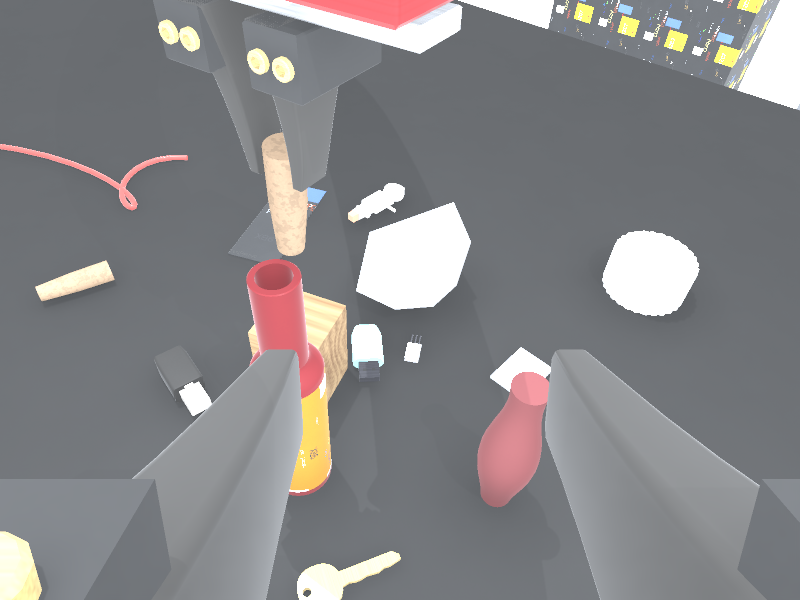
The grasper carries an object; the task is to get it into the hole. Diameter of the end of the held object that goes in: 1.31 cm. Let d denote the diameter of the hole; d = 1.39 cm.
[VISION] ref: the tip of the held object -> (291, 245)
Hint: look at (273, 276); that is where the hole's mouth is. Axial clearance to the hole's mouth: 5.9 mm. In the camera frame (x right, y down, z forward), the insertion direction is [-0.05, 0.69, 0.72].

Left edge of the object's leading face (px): (277, 247)
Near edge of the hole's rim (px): (275, 290)
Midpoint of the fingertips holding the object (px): (288, 174)
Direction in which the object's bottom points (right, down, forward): [-0.09, 0.62, 0.78]
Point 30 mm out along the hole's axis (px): (264, 209)
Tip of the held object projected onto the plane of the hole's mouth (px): (292, 257)
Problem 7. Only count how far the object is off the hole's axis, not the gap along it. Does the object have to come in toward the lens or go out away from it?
in
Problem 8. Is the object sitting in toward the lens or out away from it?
out
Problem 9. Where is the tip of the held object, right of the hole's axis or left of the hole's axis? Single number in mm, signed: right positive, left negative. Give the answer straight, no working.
7
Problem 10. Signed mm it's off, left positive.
-7 mm
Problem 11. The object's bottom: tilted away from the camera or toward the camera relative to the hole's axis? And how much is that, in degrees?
Away, 6°
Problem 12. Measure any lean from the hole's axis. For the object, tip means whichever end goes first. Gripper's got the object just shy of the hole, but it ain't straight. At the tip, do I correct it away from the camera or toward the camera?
Toward
